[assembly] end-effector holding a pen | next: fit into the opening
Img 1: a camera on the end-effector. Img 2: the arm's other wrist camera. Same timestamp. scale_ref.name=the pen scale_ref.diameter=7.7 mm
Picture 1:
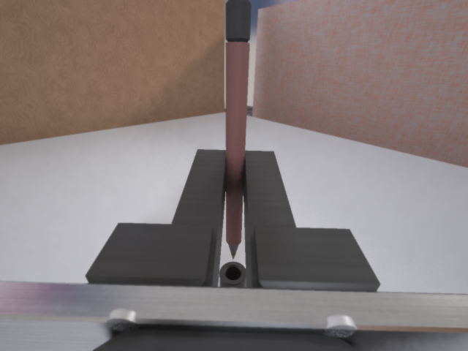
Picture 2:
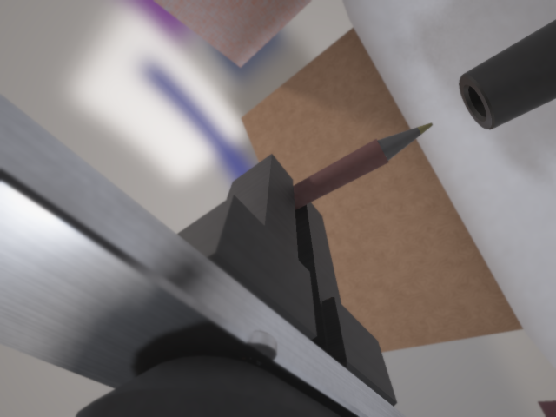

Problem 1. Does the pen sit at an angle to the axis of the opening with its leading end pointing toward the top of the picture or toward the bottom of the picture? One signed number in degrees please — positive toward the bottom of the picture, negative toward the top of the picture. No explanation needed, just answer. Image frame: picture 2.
0
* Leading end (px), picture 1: (233,258)
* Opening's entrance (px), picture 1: (233,272)
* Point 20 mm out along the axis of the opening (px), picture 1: (233,245)
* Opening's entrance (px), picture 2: (474,103)
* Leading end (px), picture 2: (432,123)
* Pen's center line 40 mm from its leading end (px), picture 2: (303,192)
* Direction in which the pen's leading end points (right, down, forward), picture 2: [0.79, -0.42, -0.45]
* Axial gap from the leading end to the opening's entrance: 9 mm
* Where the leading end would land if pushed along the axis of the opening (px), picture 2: (472,102)
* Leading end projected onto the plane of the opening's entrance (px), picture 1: (233,270)
